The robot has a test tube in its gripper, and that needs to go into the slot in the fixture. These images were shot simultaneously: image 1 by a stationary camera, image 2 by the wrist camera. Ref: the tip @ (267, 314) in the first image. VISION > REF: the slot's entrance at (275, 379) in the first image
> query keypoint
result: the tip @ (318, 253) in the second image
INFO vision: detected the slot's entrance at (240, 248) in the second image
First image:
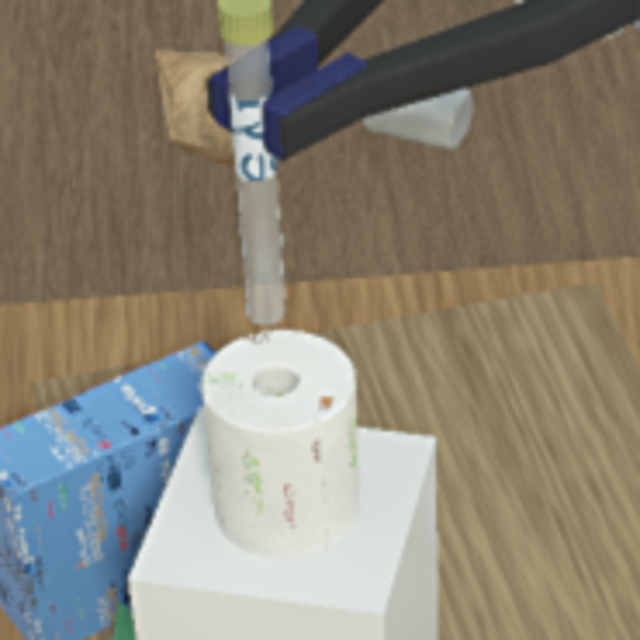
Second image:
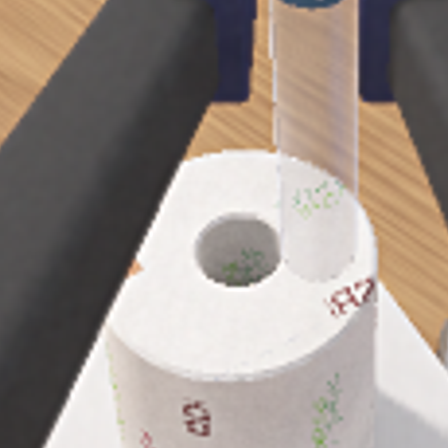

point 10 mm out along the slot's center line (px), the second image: (236, 200)
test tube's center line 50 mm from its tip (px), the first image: (255, 159)
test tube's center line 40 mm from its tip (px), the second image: (313, 26)
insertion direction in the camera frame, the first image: [-0.04, 0.75, 0.66]
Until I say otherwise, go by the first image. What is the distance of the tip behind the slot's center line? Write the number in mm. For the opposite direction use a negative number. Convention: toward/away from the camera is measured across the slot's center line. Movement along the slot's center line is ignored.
14
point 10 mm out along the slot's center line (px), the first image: (273, 350)
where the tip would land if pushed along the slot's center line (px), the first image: (269, 343)
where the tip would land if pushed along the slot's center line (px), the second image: (319, 302)
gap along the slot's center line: 10 mm
